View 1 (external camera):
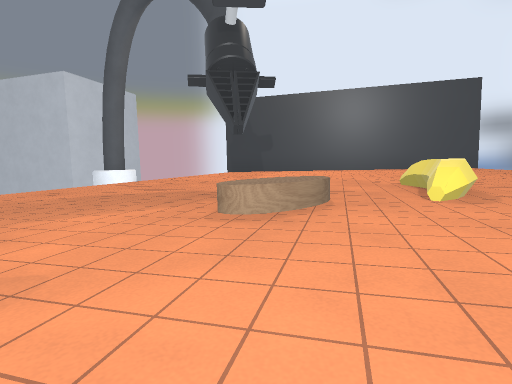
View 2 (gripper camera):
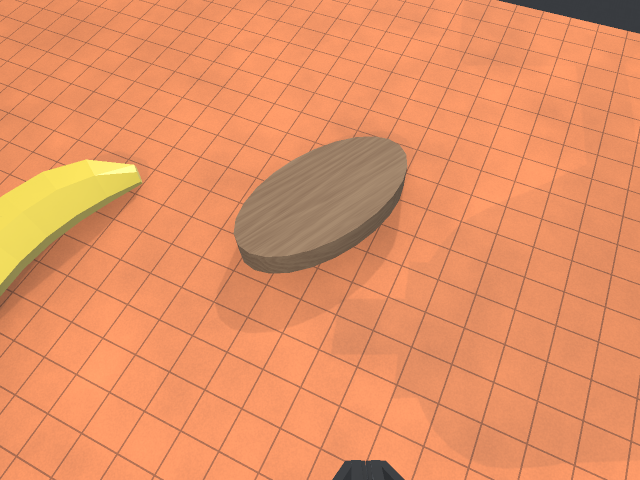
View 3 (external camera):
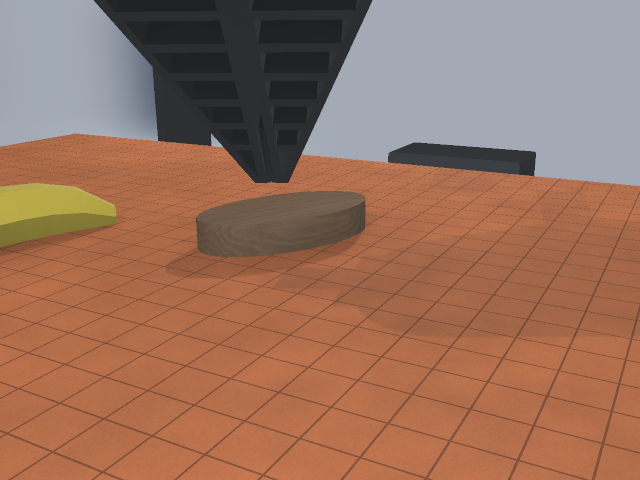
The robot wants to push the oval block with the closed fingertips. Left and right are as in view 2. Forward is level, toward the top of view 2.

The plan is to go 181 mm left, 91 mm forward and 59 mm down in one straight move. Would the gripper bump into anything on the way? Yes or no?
Yes
